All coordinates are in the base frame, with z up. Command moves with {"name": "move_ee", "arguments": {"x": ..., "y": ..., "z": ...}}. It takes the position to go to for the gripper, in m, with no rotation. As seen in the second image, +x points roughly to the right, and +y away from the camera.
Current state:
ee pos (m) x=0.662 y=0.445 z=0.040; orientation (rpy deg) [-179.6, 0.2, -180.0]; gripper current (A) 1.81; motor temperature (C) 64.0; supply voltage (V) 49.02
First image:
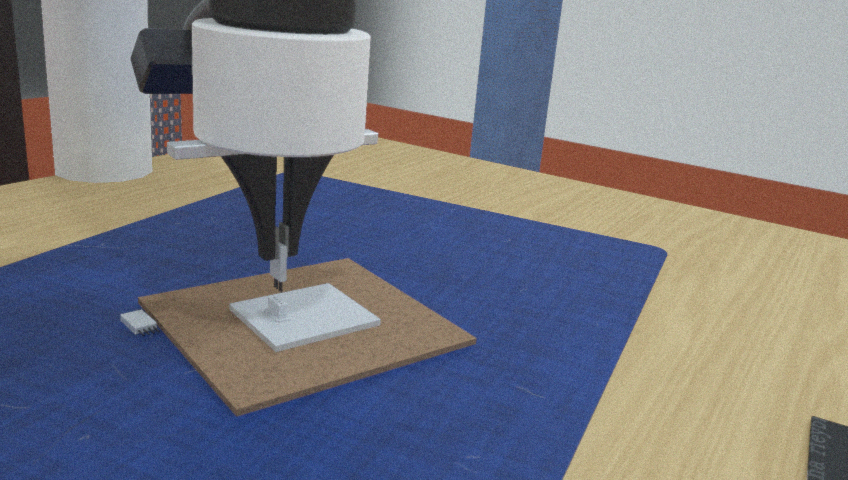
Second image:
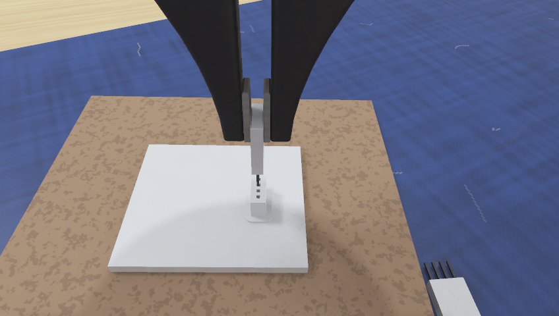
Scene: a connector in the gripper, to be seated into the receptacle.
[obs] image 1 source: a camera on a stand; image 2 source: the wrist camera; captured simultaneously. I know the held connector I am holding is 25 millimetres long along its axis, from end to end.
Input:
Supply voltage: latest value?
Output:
49.02 V
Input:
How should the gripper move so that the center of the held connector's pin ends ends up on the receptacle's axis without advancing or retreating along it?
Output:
{"name": "move_ee", "arguments": {"x": 0.662, "y": 0.445, "z": 0.040}}
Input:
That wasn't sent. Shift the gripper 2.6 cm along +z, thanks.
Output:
{"name": "move_ee", "arguments": {"x": 0.662, "y": 0.445, "z": 0.066}}
